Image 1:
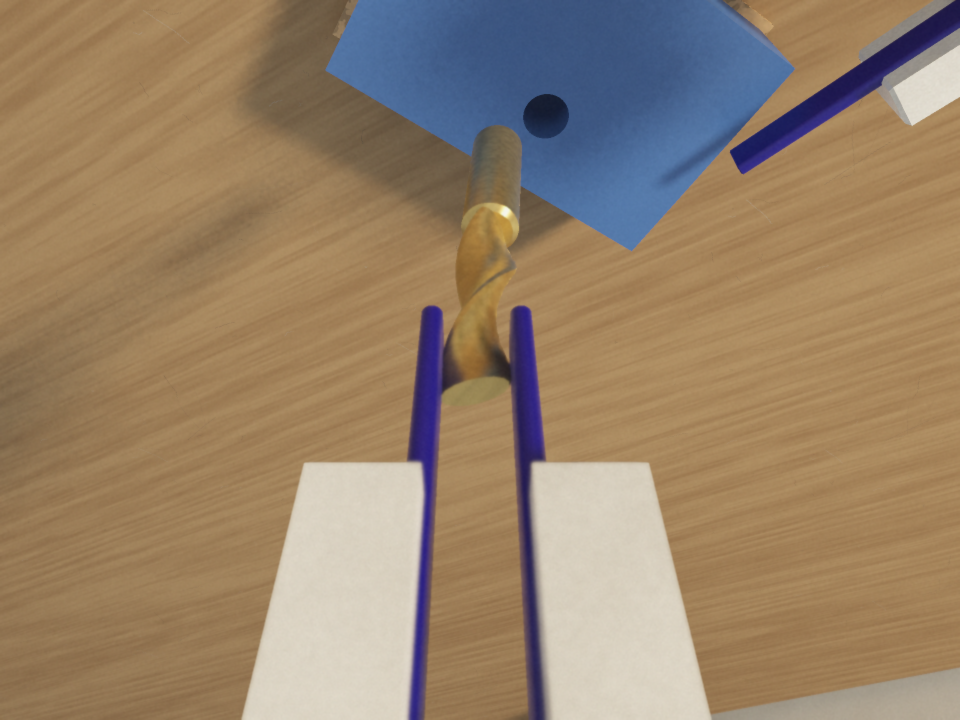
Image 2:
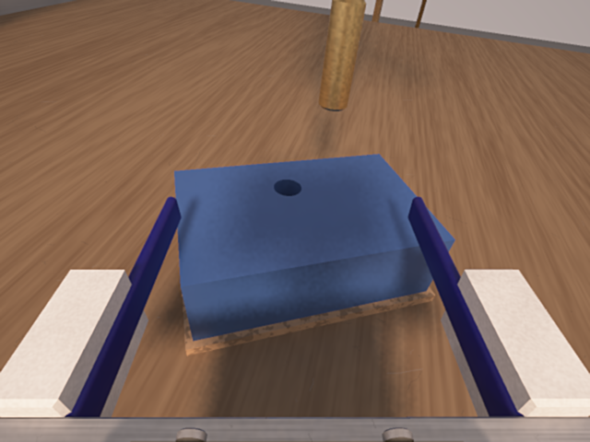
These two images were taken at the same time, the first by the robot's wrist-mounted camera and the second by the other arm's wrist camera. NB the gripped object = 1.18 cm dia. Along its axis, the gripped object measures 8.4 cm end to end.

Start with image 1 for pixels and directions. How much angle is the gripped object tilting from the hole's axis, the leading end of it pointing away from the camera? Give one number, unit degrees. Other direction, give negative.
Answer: -1.7
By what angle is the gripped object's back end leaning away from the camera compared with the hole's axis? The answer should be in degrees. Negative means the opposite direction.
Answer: 1.7
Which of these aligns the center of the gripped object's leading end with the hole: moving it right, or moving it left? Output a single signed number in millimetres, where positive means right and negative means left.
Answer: 13.2
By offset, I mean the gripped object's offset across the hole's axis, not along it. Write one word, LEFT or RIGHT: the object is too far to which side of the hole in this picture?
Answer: LEFT
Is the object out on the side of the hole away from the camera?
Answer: No
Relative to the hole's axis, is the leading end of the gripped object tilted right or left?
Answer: Right
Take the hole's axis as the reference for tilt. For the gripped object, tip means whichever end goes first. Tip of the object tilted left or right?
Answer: Right
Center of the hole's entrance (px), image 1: (545, 116)
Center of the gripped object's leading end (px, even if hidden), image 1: (497, 146)
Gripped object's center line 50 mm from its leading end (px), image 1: (486, 266)
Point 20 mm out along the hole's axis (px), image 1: (549, 146)
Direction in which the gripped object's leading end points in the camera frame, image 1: [0.06, -0.67, 0.74]
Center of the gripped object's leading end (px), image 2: (332, 107)
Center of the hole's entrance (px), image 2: (287, 187)
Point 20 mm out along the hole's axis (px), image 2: (291, 149)
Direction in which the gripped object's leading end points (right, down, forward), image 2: [-0.09, 0.78, 0.62]
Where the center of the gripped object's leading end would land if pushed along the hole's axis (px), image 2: (319, 183)
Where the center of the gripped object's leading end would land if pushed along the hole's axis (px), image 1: (497, 88)
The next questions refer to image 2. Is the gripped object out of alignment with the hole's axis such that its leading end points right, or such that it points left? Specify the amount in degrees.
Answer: Right, 0.1°
